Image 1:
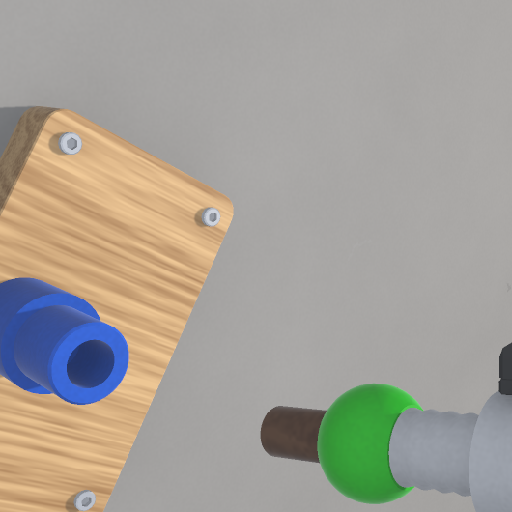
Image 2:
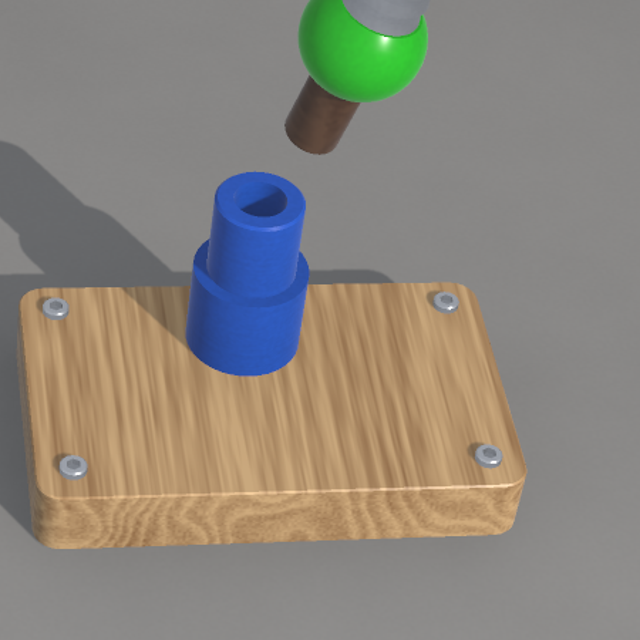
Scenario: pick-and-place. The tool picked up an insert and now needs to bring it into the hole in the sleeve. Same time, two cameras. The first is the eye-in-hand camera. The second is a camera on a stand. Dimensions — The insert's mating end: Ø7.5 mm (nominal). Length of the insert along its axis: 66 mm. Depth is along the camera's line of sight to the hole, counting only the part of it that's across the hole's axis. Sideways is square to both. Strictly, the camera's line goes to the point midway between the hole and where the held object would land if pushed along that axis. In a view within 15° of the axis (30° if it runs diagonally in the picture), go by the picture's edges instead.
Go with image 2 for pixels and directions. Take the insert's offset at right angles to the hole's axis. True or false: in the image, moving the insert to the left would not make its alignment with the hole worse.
True

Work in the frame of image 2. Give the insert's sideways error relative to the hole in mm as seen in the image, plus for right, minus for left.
+6 mm

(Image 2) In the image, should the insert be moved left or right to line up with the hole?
Left

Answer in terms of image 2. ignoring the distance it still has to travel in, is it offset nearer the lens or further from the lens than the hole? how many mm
nearer the lens, 17 mm

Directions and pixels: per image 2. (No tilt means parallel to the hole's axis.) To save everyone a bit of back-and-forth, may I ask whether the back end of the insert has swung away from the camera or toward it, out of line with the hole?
Toward

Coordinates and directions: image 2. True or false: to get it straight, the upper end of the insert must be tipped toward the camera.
False

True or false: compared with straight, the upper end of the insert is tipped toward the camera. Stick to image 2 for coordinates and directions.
True

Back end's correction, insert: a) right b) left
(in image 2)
b

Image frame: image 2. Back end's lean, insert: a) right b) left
a
